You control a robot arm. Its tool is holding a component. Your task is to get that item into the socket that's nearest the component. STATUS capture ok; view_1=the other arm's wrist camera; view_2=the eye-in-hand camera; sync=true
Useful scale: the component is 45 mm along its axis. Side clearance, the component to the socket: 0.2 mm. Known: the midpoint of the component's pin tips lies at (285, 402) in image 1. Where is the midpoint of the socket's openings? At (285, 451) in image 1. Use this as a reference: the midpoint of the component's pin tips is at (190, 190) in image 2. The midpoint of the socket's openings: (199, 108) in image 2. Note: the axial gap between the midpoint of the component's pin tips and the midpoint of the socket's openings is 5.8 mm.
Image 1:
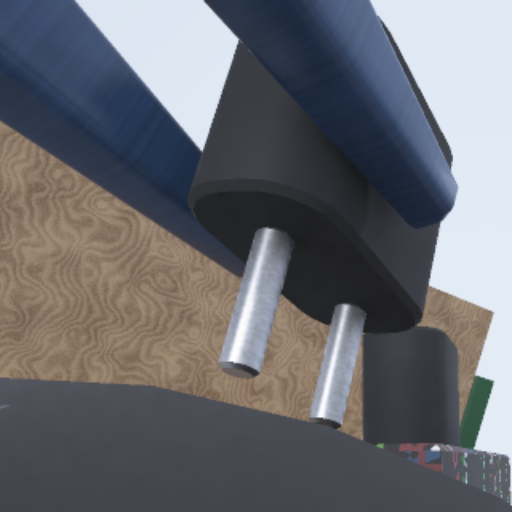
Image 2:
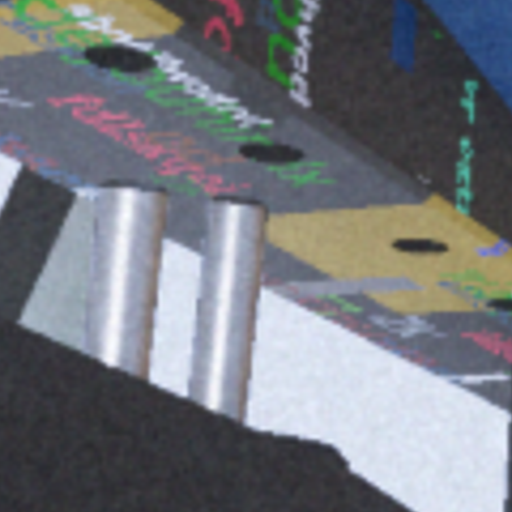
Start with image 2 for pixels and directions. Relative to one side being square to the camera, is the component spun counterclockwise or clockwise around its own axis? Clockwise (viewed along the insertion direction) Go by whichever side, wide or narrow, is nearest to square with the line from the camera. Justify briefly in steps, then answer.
Across its leading end, its midline runs from (161, 187) to (219, 193)
Square to the camera, that would run from (159, 187) to (221, 194)
So it's rolled about 22° counterclockwise
Answer: counterclockwise
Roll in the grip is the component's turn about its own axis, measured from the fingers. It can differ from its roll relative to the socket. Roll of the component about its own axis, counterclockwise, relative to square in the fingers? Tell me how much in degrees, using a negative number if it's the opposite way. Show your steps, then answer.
Across its leading end, its midline runs from (161, 187) to (219, 193)
Square in the fingers, that would run from (159, 187) to (221, 194)
So it's rolled about 13° counterclockwise
Answer: 13
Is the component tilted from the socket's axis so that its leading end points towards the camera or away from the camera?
towards
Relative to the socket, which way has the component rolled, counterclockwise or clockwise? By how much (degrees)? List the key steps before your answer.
Across its leading end, its midline runs from (161, 187) to (219, 193)
Matched to the socket, that would run from (165, 188) to (216, 193)
So it's rolled about 13° clockwise
Answer: 13° clockwise
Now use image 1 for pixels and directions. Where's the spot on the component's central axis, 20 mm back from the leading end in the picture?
(322, 254)
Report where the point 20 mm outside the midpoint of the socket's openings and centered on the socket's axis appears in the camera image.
(285, 285)
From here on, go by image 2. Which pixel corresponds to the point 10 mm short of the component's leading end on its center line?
(174, 340)
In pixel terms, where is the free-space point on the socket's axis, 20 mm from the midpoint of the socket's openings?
(167, 400)
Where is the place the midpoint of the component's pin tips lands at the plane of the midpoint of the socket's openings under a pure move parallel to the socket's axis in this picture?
(199, 108)
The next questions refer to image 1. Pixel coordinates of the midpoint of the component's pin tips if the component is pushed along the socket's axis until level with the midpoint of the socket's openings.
(285, 451)
